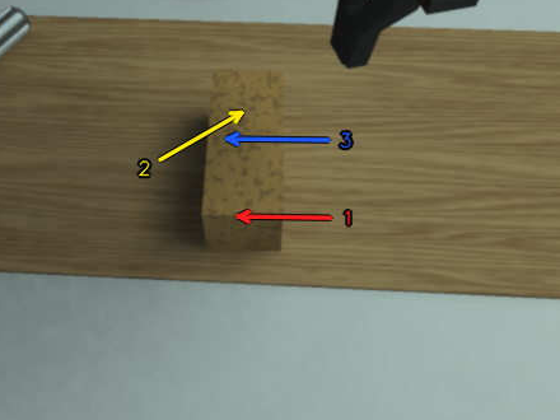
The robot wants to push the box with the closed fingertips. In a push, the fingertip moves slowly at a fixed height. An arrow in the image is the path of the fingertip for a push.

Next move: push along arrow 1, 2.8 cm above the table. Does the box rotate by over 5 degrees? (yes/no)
yes
